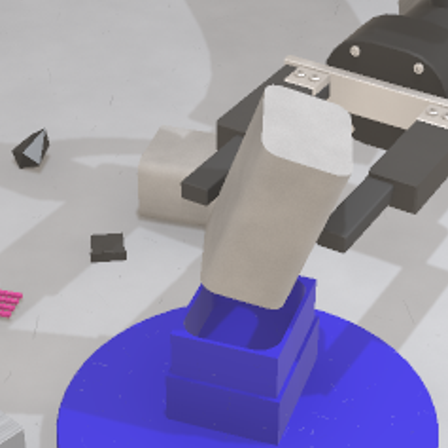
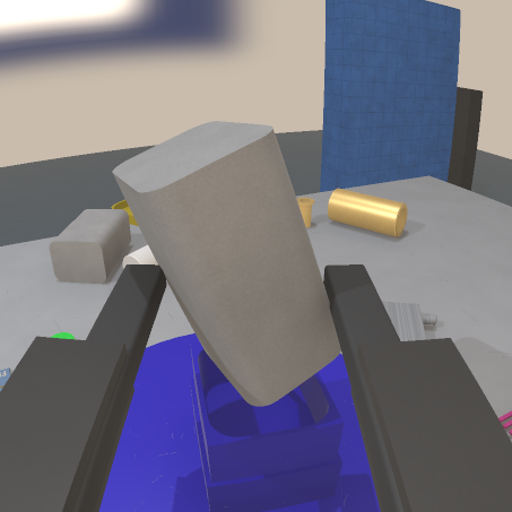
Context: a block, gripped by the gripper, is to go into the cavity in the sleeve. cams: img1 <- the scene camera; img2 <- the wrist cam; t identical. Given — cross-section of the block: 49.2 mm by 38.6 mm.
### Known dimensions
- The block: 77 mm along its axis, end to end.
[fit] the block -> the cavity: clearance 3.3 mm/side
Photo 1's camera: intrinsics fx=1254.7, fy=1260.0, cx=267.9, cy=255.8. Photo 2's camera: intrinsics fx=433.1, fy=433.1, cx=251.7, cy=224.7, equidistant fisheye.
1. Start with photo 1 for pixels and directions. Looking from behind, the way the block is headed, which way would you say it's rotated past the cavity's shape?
Counterclockwise.
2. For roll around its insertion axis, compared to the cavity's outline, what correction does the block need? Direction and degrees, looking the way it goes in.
Clockwise 17°
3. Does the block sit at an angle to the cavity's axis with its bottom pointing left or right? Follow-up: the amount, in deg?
Left, 19°
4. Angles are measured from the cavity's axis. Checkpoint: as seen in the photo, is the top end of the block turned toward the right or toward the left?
right
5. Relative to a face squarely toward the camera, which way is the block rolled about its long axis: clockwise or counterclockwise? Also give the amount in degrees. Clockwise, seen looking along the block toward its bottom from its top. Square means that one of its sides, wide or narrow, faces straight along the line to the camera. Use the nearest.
Counterclockwise, 14°
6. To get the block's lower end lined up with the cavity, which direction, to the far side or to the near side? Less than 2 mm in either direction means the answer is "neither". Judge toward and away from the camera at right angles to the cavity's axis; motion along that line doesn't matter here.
Near side
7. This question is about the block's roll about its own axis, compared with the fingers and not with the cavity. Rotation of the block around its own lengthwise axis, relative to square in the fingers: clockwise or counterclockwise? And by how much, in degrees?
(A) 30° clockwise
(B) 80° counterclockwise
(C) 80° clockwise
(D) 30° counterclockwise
D
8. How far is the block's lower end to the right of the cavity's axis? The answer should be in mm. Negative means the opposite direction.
-1.0
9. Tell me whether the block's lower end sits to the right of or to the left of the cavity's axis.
Left
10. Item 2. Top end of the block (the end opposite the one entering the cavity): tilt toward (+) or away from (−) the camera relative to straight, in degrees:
6°
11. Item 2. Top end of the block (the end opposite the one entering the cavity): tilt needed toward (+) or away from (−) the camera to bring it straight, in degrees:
-6°
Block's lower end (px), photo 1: (244, 262)
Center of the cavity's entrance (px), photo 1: (245, 305)
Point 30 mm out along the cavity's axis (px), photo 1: (246, 251)
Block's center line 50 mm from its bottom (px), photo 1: (284, 179)
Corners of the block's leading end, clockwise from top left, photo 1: (206, 215), (286, 239), (284, 313), (199, 288)
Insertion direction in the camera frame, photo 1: [-0.03, 0.81, 0.59]
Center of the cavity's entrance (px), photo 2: (259, 380)
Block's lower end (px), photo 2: (268, 345)
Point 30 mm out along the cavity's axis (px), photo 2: (259, 319)
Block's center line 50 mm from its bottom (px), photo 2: (217, 230)
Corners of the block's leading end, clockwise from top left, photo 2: (198, 342), (276, 293), (351, 346), (257, 414)
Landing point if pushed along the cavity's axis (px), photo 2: (267, 386)
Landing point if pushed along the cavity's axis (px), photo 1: (243, 299)
